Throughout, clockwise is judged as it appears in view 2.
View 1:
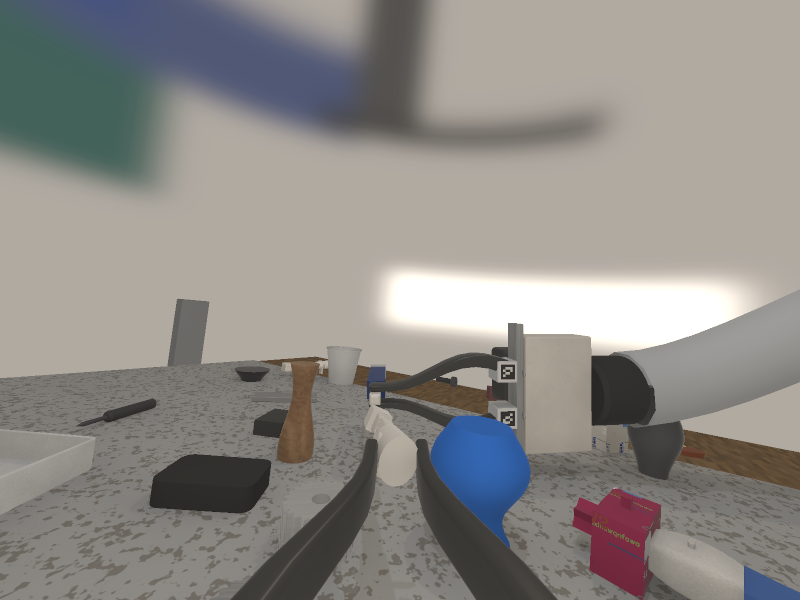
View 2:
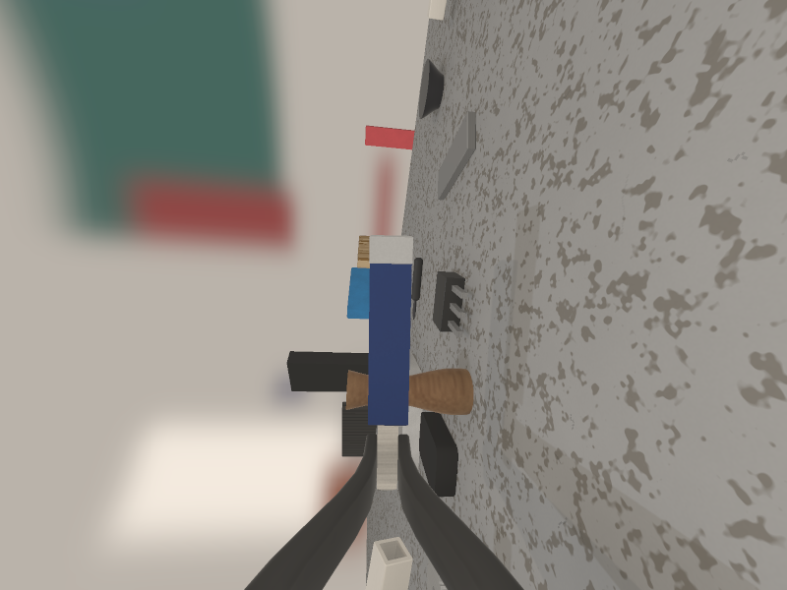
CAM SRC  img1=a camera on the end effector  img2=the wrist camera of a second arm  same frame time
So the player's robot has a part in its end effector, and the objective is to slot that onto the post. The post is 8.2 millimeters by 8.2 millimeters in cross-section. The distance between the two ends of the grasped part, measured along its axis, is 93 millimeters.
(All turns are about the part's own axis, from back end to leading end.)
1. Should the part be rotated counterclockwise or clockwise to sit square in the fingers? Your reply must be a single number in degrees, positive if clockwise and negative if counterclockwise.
24
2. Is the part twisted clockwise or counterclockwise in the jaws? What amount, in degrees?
counterclockwise, 24 deg
